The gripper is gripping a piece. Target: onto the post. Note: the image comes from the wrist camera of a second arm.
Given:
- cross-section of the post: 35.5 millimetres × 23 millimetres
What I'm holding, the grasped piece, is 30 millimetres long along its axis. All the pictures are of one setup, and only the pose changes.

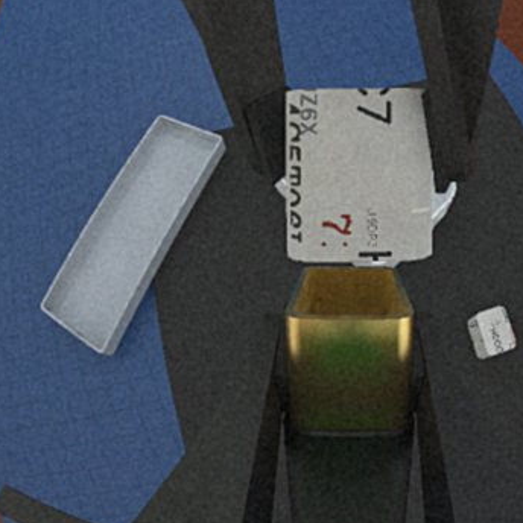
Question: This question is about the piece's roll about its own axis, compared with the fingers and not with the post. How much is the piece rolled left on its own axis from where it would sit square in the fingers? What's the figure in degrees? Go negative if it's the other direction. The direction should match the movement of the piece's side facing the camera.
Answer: -30
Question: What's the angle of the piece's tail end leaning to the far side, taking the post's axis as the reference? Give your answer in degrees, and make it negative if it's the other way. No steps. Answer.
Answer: 0
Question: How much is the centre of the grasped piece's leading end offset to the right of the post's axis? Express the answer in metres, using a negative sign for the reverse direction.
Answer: +0.002
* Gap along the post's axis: 0.009 m

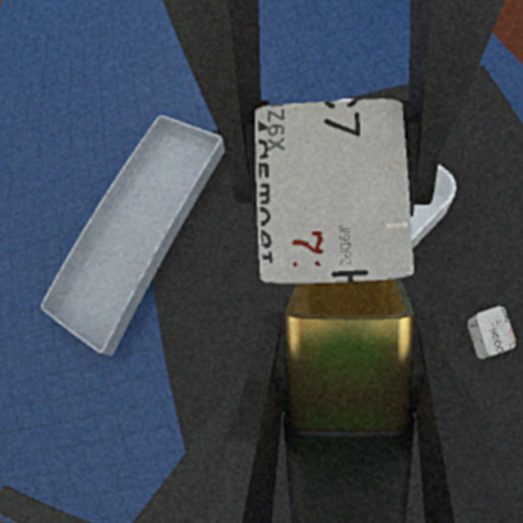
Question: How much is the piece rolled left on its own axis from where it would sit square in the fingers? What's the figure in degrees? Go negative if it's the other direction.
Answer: 0
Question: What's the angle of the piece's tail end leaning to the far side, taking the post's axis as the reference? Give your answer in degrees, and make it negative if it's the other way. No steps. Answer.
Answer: +8
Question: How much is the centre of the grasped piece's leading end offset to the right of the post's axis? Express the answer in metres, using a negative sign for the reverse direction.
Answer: -0.002
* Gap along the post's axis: 0.005 m

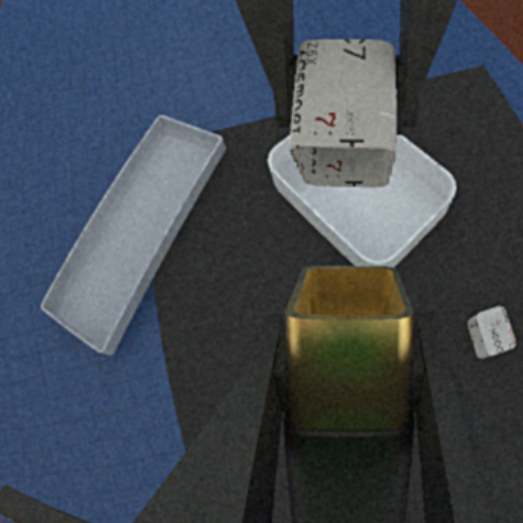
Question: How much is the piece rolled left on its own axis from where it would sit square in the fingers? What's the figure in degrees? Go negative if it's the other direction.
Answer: +1
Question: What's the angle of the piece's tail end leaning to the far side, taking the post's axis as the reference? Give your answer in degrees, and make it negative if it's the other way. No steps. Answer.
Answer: +19
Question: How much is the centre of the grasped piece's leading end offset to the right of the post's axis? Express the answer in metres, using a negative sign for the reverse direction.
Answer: -0.001
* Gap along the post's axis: 0.024 m

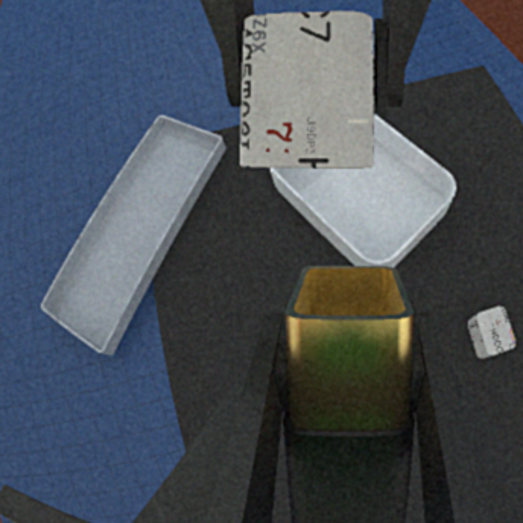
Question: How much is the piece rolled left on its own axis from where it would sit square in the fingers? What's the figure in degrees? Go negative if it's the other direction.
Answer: +4
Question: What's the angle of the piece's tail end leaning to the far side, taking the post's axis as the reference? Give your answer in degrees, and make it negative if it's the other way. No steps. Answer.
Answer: 0
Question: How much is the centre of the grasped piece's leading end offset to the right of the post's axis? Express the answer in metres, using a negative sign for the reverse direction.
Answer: -0.007
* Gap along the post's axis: 0.026 m

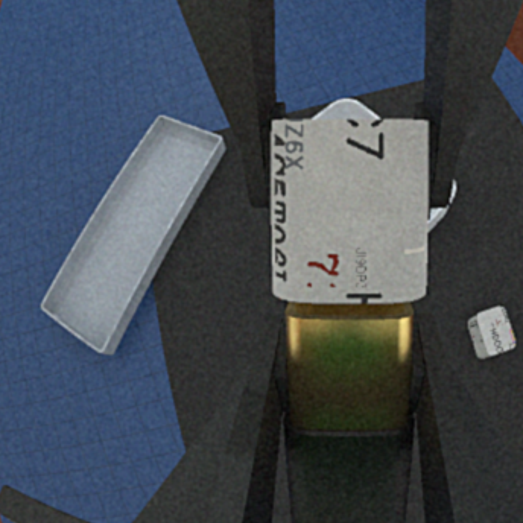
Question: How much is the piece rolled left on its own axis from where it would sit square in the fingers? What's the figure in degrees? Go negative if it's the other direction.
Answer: 0
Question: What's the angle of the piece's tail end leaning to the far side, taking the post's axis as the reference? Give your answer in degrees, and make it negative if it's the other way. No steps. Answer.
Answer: 0
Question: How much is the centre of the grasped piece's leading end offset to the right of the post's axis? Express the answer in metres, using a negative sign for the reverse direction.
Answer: 0.000
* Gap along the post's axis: 0.004 m

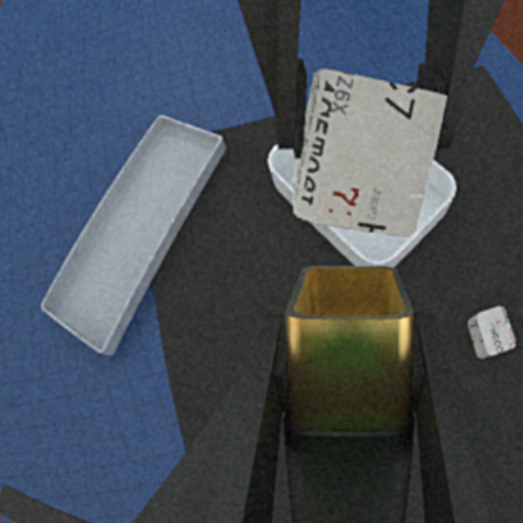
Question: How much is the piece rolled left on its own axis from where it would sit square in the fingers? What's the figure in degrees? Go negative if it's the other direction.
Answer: +2
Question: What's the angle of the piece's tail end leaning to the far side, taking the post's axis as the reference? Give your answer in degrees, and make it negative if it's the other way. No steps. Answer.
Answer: -8
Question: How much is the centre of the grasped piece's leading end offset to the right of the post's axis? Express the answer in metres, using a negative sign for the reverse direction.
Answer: -0.001
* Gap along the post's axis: 0.016 m
